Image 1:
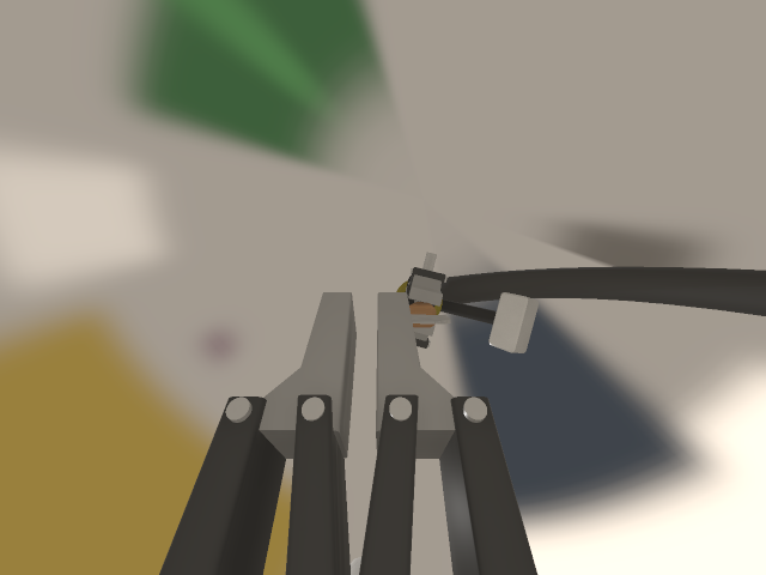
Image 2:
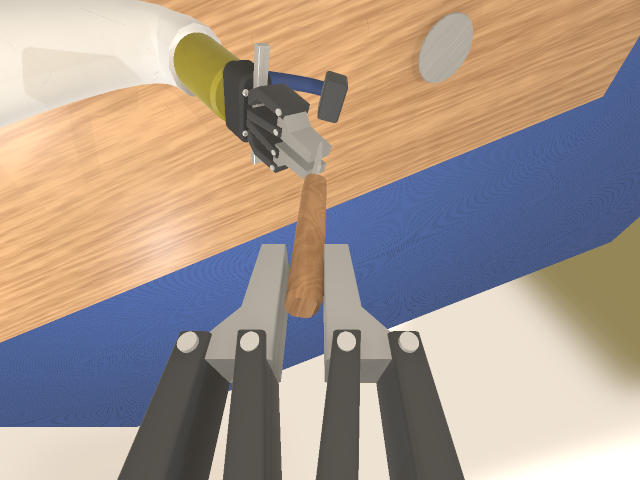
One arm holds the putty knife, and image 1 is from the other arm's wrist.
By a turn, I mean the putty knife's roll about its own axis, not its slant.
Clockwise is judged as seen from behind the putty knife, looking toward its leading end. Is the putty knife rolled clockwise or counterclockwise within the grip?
clockwise
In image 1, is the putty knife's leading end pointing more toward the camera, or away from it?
toward
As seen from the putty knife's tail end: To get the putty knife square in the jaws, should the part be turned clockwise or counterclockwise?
counterclockwise
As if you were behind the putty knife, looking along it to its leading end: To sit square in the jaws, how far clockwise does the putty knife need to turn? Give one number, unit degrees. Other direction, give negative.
-14
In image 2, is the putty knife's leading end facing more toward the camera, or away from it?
away
